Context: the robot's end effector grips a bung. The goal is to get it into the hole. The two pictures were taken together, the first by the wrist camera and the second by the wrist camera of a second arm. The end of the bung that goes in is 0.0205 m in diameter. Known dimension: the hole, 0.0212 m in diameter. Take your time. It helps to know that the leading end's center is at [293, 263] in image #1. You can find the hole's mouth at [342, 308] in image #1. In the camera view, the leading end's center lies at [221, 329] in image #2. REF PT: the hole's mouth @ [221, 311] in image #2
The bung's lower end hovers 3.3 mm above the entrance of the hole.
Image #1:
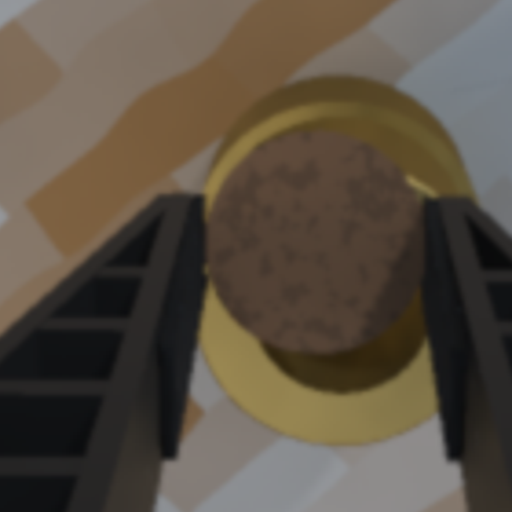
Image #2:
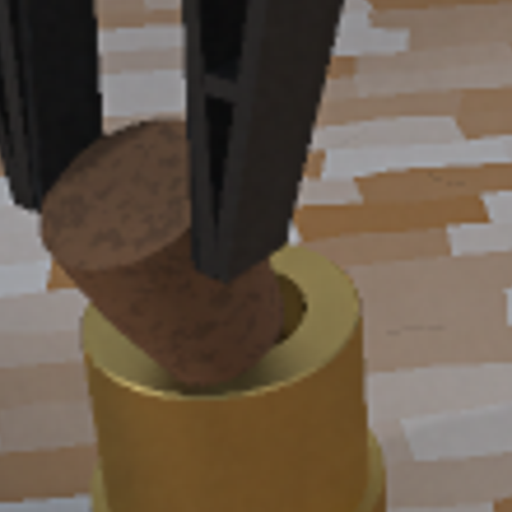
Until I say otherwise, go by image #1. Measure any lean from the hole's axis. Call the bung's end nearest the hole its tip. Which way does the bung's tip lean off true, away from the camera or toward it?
Away
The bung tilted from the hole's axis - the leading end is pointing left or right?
Left
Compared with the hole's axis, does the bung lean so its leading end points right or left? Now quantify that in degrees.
Left, 6 deg
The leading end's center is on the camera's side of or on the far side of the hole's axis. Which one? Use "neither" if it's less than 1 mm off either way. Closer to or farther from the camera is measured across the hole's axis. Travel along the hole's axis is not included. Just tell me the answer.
Camera's side
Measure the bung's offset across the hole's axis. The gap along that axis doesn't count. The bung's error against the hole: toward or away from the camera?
Toward
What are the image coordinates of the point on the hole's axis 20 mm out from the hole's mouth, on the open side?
[345, 371]
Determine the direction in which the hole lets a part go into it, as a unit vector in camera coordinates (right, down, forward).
[-0.01, -0.21, 0.98]
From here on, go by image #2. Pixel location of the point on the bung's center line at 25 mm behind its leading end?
[130, 192]
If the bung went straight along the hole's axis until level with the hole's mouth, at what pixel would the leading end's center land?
[224, 351]
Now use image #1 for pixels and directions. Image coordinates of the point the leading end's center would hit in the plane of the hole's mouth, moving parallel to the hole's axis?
[293, 255]
